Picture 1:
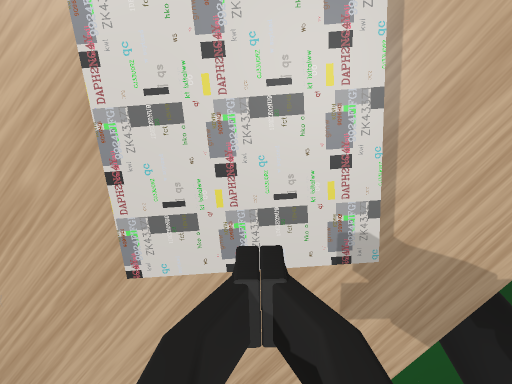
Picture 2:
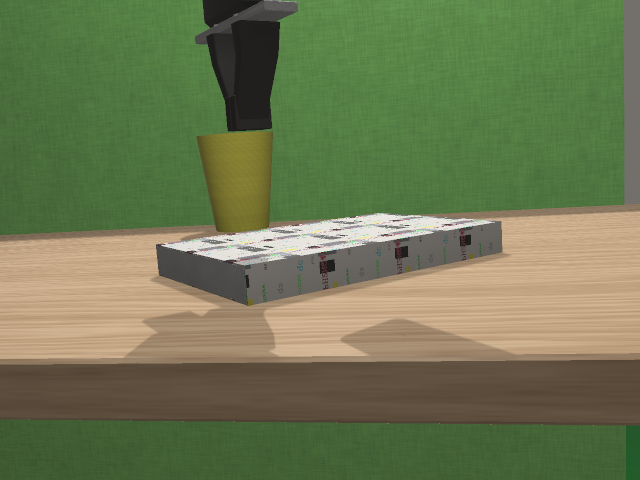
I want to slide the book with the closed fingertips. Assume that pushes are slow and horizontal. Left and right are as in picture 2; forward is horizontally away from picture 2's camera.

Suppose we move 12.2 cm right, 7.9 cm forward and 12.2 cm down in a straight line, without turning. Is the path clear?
No.
